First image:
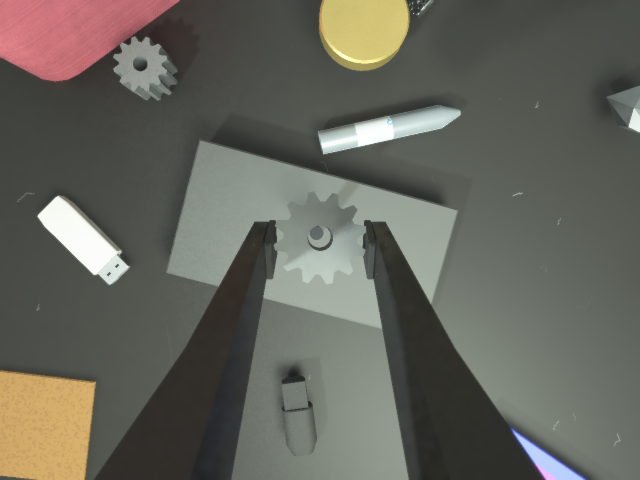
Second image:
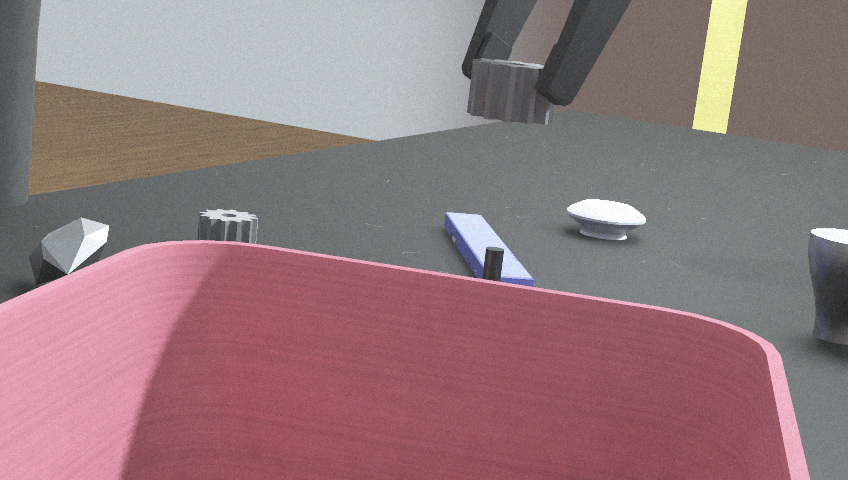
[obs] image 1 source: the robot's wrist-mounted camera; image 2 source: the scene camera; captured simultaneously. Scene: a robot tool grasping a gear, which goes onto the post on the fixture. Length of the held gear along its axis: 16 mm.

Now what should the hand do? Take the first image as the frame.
It's lined up and straight, so push it straight on.
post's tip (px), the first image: [316, 233]
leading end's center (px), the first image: [319, 236]
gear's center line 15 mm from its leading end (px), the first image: [320, 238]
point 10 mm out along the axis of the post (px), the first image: [316, 233]
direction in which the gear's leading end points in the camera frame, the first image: [-0.02, -0.04, 1.00]
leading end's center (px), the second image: [509, 117]
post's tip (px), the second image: [495, 248]
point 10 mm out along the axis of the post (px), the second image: [498, 217]
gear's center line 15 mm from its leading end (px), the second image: [515, 68]
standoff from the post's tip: 42 mm
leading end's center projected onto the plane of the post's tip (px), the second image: [493, 248]
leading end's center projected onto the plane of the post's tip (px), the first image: [317, 232]
